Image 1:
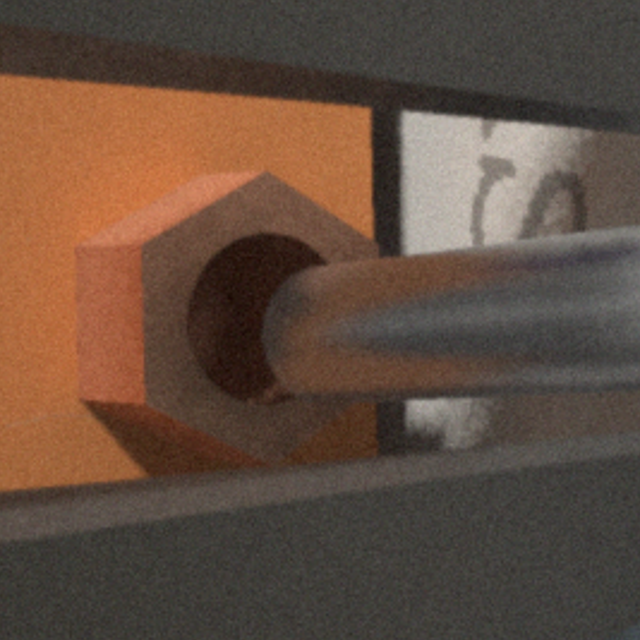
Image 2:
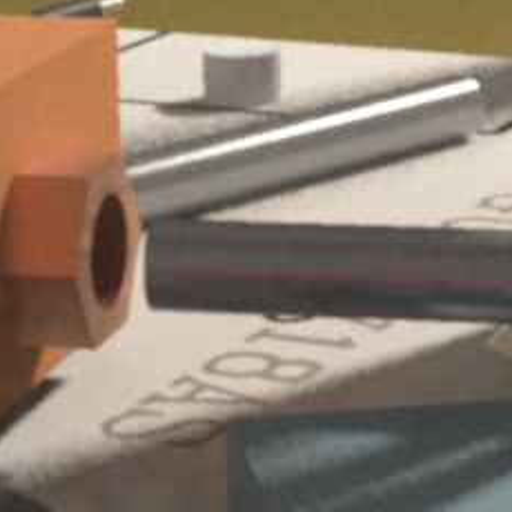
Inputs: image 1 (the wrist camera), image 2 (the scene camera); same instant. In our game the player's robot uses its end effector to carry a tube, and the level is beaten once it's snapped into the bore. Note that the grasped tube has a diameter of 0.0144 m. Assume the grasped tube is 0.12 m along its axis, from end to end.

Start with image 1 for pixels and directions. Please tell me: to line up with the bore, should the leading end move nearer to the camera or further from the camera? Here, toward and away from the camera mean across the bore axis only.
nearer
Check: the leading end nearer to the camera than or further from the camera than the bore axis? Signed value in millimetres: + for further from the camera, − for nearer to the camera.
1.4
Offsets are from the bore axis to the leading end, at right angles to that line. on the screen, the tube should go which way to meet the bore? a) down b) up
b
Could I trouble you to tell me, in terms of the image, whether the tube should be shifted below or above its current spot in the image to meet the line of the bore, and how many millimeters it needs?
Above, 1.6 mm
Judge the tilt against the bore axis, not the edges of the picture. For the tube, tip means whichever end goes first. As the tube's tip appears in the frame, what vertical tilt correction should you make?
Tip tilted up
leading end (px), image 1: (326, 335)
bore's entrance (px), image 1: (270, 318)
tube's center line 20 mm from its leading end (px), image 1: (452, 324)
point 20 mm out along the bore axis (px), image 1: (389, 321)
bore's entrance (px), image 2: (109, 251)
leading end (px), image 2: (154, 264)
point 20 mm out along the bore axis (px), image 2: (232, 257)
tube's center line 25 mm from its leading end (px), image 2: (312, 270)
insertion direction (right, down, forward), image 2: [-0.96, -0.01, 0.28]
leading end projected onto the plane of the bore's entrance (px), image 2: (106, 262)
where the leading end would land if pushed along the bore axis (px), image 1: (281, 334)
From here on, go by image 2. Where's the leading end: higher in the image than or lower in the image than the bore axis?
lower
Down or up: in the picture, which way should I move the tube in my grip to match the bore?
up
